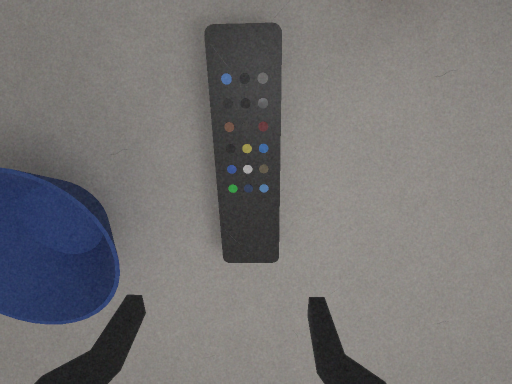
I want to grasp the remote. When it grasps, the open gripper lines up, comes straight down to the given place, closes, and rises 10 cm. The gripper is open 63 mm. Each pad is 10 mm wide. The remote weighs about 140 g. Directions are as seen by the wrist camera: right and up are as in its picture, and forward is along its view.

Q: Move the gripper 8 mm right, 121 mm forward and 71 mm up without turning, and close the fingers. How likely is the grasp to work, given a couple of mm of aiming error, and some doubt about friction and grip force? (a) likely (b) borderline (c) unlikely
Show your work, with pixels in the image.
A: Open fingertips: [210, 156] and [291, 156]
Their height above the table: 7 mm
Way in: clear.
The fingers overlap it by 13 mm from their tips.
Width at the pads: 48 mm
Once gripped, the pads press on it head-on.
Weight: about 140 g
Center of mass: [248, 159], 1 mm horizontally from the middle of where it's gripped
The pads can hold that.
Answer: a
